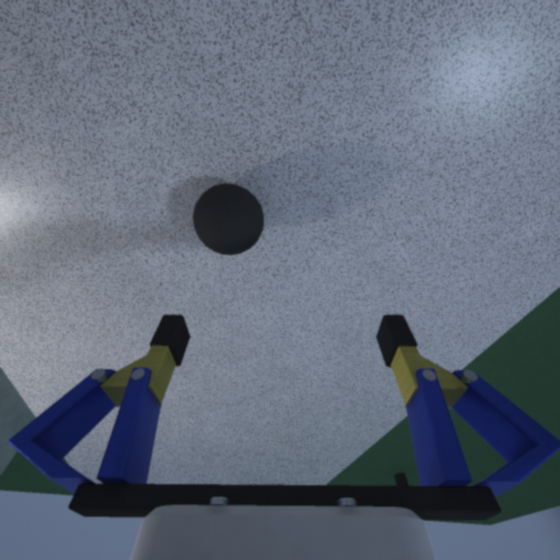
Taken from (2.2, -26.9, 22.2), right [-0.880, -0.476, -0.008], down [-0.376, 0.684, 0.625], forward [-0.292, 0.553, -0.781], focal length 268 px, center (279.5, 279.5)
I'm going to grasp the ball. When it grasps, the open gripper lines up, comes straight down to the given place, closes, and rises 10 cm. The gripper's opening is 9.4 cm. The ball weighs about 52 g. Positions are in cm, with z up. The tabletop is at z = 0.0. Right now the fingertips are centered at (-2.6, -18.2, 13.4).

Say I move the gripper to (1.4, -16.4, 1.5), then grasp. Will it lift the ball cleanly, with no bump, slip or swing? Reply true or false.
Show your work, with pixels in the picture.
Open fingertips: (174, 214) and (287, 213)
Their height above the table: 1.5 cm
Way in: clear.
The fingers overlap it by 4.0 cm from their tips.
Width at the pads: 5.4 cm
Once gripped, the pads press on it head-on.
Weight: about 52 g
Center of mass: (229, 220), 0.1 cm horizontally from the middle of where it's gripped
The pads can hold that.
Answer: true

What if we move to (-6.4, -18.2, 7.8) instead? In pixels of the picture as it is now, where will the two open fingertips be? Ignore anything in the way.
(262, 283) and (398, 283)

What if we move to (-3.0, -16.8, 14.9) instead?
(179, 370) and (375, 371)

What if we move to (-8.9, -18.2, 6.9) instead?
(294, 288) and (420, 288)

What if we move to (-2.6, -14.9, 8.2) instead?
(194, 298) and (327, 298)
